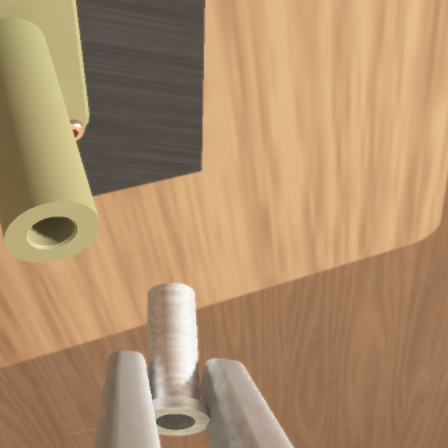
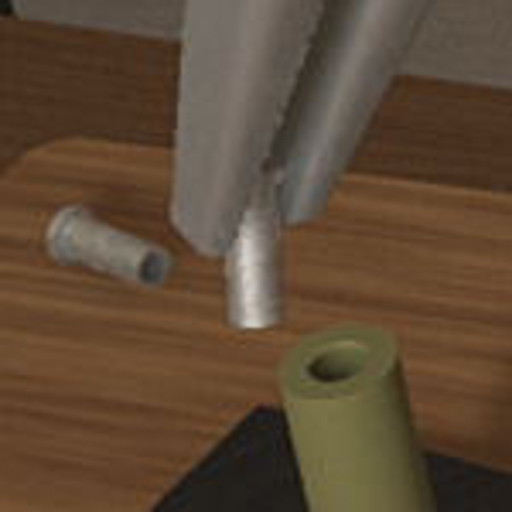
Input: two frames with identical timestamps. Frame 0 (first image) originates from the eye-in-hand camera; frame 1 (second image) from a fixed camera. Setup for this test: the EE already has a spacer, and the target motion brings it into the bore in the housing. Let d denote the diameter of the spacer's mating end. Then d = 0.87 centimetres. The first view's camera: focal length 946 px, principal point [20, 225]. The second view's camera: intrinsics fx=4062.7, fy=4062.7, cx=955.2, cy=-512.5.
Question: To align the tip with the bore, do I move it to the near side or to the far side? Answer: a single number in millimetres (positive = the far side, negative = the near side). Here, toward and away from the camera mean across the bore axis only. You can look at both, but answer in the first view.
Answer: +1.8

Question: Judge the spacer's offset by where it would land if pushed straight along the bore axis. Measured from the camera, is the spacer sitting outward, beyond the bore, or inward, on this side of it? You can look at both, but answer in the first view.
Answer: Inward

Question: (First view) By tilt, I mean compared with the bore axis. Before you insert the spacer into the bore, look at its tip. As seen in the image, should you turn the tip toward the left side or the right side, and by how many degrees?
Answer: The left side, 14.0 degrees

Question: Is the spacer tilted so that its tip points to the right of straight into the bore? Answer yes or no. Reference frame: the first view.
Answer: yes

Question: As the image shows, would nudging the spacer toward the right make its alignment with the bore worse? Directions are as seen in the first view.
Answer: Yes

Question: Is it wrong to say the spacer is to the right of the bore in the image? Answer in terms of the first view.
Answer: No

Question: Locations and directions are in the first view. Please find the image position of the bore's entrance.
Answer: [52, 233]

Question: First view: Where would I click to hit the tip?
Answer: [170, 295]

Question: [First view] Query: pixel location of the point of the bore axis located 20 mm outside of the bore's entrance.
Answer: [73, 314]

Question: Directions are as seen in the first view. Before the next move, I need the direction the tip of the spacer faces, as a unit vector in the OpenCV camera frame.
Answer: [0.06, -0.82, 0.57]

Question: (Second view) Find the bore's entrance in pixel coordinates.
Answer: [337, 361]

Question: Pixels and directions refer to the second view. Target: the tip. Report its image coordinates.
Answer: [257, 316]

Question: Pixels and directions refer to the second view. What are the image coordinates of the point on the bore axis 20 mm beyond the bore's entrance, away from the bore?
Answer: [314, 260]

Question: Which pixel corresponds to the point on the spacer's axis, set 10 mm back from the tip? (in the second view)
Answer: [253, 256]

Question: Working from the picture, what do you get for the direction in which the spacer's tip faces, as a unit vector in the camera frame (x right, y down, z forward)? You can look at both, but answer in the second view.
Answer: [0.03, 0.98, 0.21]

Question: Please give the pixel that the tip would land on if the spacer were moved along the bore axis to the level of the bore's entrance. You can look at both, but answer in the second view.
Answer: [286, 434]

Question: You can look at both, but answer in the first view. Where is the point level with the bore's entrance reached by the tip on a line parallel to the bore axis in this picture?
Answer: [139, 202]
